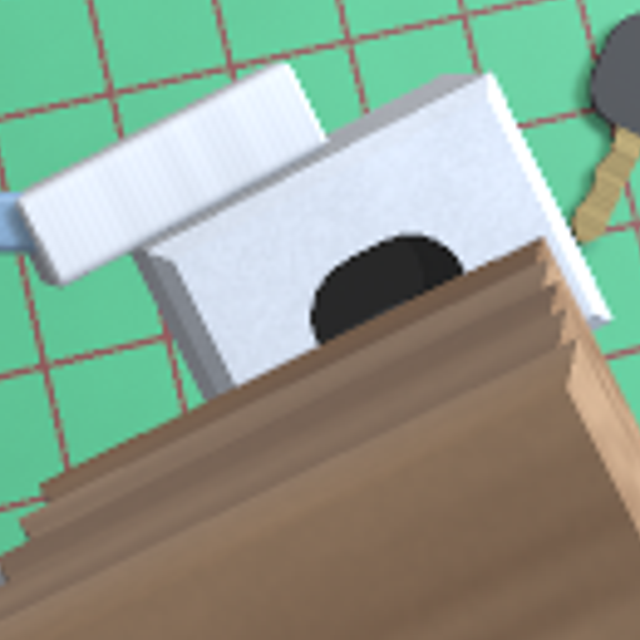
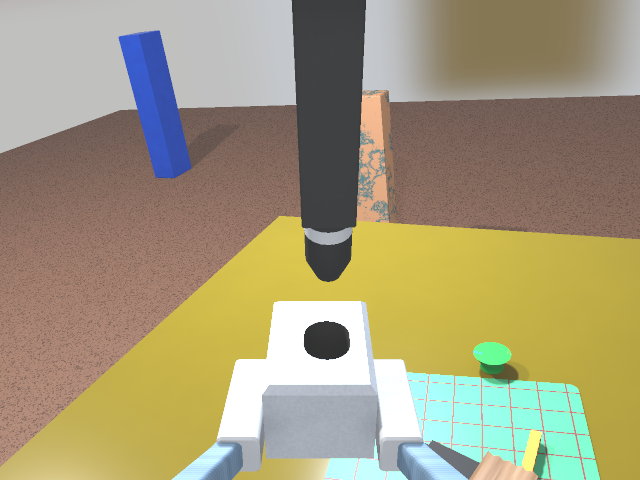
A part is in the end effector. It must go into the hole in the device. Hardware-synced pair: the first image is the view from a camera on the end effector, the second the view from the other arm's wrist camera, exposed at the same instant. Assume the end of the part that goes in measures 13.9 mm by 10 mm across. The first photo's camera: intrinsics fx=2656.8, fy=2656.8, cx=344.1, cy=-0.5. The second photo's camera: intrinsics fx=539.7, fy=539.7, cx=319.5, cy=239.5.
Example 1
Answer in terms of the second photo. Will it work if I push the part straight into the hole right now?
Not yet. Swing the part's tail end 13.2° further from the camera, pivoting on its leading end. Move the part 5.0 mm further from the camera. Then slide it straight in.

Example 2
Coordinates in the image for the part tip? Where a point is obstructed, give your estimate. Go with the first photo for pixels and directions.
(397, 356)

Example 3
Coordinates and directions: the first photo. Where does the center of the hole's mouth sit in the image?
(391, 306)

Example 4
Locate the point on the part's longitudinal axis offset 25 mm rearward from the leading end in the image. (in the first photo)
(395, 420)

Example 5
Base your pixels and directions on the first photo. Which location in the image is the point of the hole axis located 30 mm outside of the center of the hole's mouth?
(464, 334)

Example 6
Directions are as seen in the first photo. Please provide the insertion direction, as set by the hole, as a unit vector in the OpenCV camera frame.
[-0.18, 0.04, 0.98]

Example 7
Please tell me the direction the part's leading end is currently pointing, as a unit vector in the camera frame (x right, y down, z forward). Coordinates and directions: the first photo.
[0.03, -0.06, 1.00]

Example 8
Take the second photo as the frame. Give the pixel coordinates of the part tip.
(328, 269)

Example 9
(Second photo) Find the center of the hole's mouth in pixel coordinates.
(326, 339)

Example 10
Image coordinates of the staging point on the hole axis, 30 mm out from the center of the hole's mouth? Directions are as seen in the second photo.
(327, 235)

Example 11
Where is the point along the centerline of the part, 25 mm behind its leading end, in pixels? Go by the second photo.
(328, 178)

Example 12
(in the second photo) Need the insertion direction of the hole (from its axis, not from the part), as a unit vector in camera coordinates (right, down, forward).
[0.00, 0.88, 0.47]

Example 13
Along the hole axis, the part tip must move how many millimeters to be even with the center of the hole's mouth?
23.9 mm

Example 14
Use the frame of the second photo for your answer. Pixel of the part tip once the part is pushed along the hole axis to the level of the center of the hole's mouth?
(327, 352)

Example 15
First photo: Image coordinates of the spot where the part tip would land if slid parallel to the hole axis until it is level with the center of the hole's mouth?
(345, 332)

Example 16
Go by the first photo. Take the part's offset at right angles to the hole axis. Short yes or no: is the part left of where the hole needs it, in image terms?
Yes
